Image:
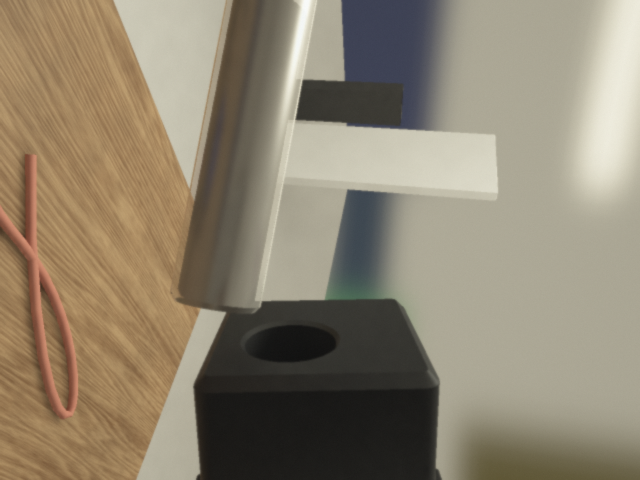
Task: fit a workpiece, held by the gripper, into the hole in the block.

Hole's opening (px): [290, 339]
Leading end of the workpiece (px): [214, 305]
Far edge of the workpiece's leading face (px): [215, 300]
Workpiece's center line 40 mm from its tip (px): [261, 57]
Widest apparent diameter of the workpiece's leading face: 83 px
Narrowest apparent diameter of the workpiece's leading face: 10 px
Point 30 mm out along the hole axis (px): [285, 153]
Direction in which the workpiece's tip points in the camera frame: [-0.18, 0.98, -0.04]
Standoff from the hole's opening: 7 mm
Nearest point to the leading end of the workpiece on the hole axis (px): [289, 300]
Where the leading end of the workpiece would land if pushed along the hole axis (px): [217, 345]

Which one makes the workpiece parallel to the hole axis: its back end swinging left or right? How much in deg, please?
Left, 13°

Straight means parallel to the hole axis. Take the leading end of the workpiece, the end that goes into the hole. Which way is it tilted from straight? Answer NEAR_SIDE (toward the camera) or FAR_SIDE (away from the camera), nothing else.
NEAR_SIDE

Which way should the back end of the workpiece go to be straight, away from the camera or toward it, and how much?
Toward the camera, 14 degrees.
